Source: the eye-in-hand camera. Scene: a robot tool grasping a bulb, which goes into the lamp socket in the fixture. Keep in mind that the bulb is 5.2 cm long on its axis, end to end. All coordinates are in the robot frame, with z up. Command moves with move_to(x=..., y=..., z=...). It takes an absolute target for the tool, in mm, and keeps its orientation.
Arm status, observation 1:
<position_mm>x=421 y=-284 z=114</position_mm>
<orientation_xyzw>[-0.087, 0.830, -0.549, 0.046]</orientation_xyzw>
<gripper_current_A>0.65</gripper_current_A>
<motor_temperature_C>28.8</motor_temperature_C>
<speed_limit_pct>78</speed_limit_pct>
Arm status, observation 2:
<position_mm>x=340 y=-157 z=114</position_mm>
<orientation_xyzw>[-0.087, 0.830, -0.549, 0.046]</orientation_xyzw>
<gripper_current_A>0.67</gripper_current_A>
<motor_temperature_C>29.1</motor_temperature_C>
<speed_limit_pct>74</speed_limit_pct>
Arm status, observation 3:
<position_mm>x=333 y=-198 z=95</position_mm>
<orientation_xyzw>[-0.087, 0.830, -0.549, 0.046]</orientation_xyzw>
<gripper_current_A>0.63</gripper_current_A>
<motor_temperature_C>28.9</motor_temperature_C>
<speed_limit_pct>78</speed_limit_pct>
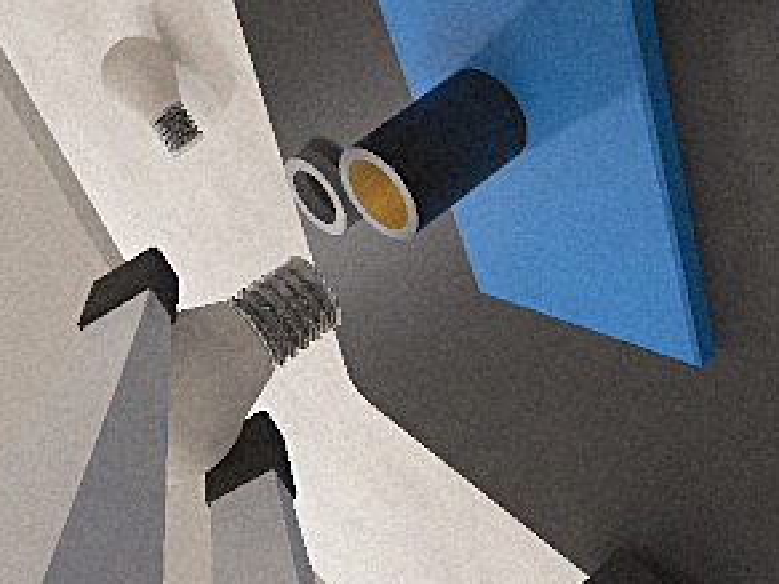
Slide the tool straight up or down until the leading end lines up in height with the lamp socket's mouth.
move_to(x=333, y=-198, z=66)
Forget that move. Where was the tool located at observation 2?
x=340 y=-157 z=114
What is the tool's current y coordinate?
-198 mm
